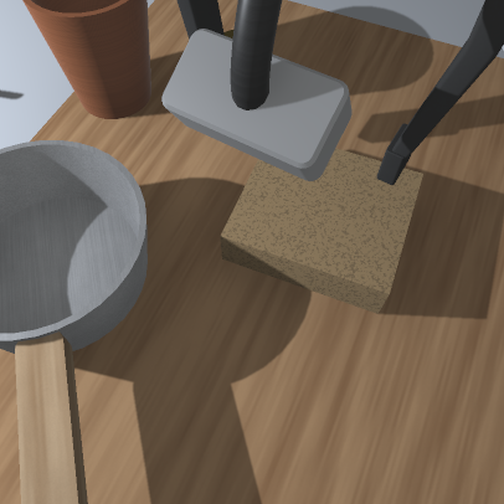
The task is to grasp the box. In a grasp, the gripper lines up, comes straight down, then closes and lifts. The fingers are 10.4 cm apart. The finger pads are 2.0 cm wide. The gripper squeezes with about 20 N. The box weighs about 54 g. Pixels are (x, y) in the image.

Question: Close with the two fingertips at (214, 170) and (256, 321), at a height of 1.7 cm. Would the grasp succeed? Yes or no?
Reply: No
